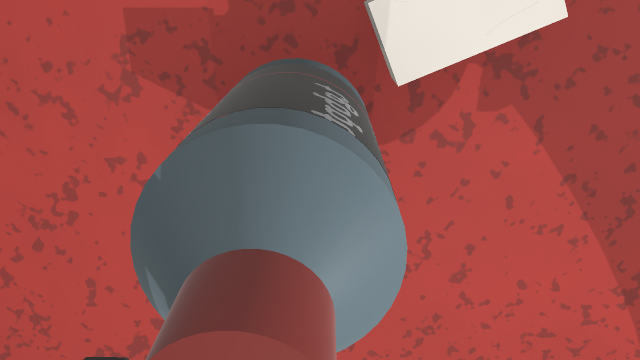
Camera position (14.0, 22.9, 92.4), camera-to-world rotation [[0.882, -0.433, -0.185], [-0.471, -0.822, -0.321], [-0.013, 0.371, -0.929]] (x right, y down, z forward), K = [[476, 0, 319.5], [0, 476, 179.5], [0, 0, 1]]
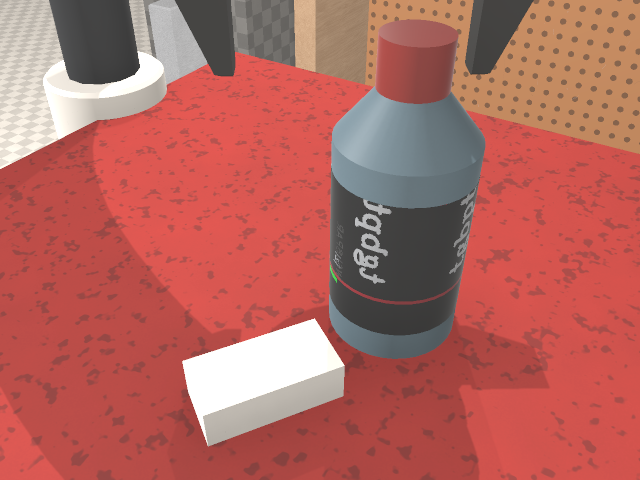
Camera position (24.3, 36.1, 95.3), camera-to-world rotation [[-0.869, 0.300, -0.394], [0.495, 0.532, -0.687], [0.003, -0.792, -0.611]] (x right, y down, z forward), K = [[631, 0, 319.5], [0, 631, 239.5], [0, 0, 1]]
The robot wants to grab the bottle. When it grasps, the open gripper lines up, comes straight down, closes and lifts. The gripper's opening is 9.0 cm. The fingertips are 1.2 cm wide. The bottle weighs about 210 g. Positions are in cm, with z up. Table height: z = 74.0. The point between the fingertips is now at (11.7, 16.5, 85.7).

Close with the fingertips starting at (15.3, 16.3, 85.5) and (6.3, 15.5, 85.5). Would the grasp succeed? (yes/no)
no
